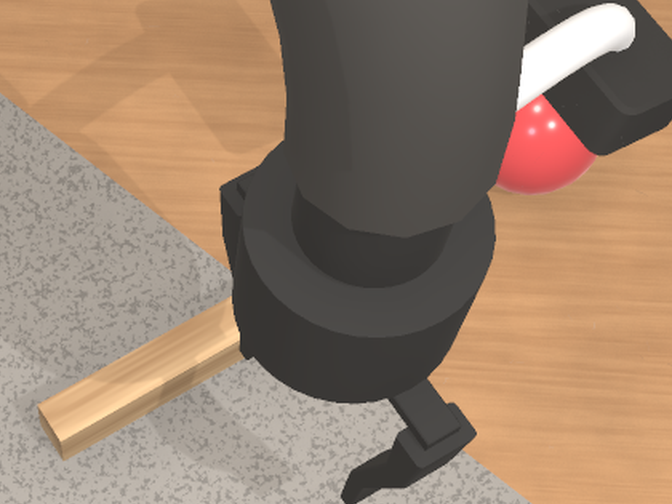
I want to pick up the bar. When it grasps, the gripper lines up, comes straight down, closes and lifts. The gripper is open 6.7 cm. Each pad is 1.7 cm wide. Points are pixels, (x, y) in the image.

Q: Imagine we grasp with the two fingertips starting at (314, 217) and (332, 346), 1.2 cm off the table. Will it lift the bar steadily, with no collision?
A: No
